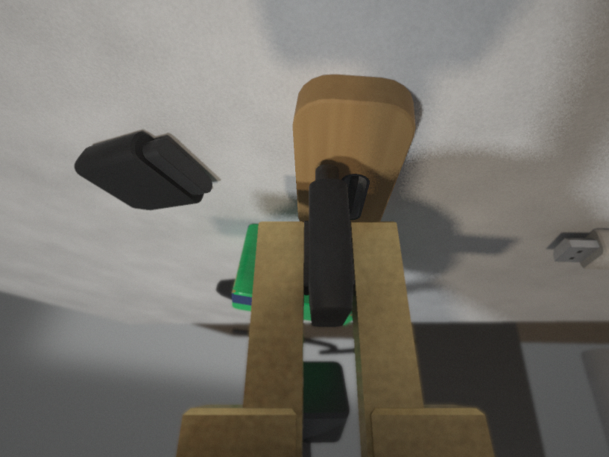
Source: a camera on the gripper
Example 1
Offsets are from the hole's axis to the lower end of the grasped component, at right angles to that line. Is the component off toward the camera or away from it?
toward

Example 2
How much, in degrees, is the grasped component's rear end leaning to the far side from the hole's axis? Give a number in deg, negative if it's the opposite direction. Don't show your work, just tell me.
3

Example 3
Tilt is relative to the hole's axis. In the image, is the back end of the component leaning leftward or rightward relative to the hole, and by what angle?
Rightward, 6°

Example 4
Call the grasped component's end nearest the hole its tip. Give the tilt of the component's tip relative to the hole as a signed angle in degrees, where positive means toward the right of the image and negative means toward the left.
-6°
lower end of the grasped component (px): (325, 188)
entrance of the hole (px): (351, 199)
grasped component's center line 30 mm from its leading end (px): (328, 294)
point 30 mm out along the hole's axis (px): (346, 296)
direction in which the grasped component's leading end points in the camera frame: [0.00, -0.86, 0.51]
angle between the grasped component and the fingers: 0°
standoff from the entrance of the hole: 1.9 mm
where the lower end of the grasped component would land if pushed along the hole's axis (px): (326, 183)
